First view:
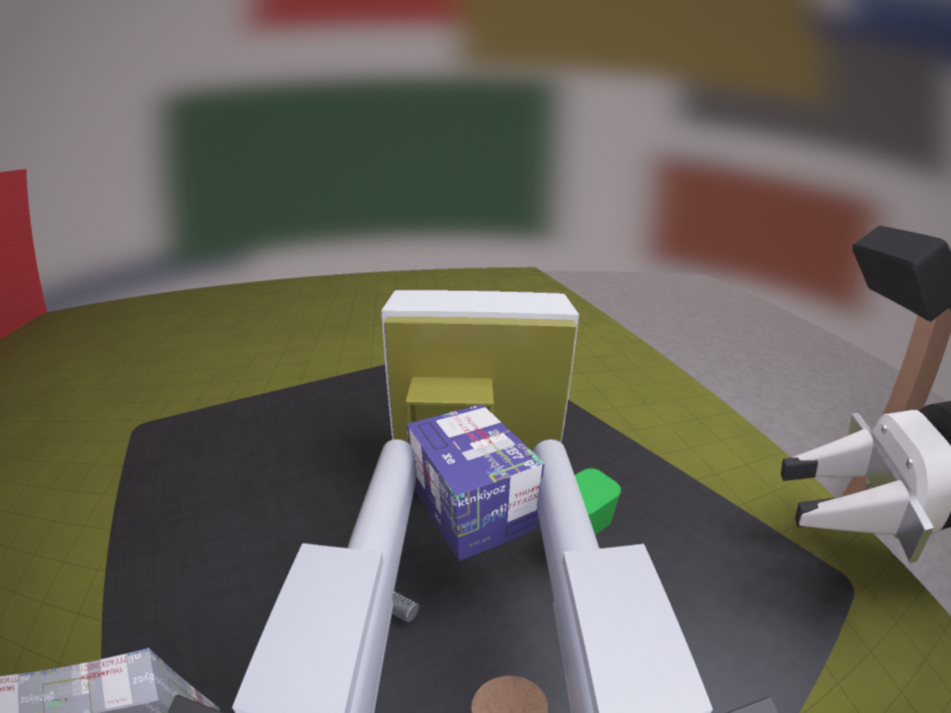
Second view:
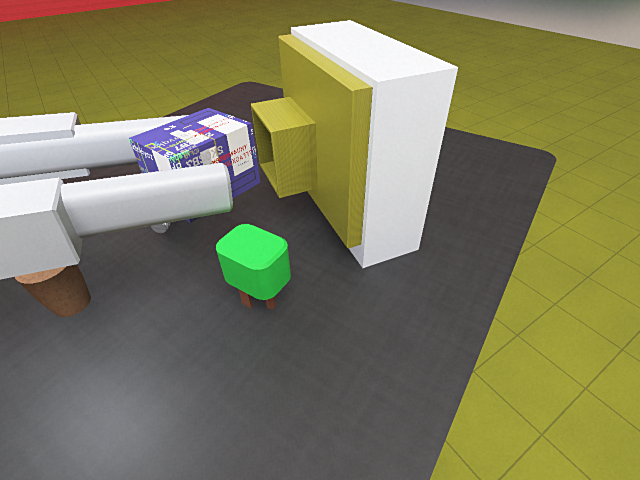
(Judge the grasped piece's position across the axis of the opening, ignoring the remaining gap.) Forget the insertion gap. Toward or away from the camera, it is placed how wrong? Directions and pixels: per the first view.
Too much toward the camera
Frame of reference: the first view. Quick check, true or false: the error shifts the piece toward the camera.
True
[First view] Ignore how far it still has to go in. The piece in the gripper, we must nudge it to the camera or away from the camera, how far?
Away from the camera, 6.8 mm.
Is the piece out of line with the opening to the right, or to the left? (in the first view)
left
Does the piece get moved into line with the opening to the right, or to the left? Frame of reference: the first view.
right
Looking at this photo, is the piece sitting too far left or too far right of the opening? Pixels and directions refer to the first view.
It's sitting too far left.
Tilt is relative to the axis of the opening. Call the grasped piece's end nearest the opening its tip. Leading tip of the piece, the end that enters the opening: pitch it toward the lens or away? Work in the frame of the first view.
Toward the lens
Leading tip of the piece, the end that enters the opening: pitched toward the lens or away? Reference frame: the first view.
Away
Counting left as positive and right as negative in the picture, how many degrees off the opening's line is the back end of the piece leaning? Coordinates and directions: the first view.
-27.4°
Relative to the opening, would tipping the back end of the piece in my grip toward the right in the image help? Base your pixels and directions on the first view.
No
